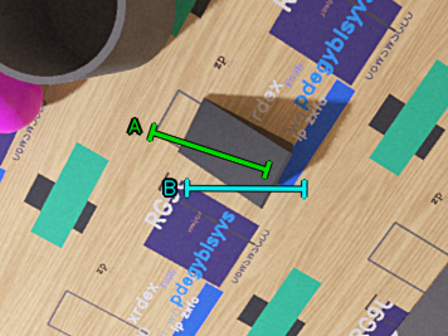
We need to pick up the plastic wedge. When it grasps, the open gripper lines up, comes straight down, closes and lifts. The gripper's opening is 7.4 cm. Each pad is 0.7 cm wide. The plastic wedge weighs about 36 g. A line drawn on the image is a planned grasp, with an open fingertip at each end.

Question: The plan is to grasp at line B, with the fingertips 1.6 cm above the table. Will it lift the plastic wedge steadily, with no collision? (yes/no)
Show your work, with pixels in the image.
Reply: Open fingertips: (187, 188) and (304, 189)
Way in: clear.
The fingers overlap it by 1.3 cm from their tips.
They meet a corner or a slope.
That's too steep for friction to hold.
Answer: no
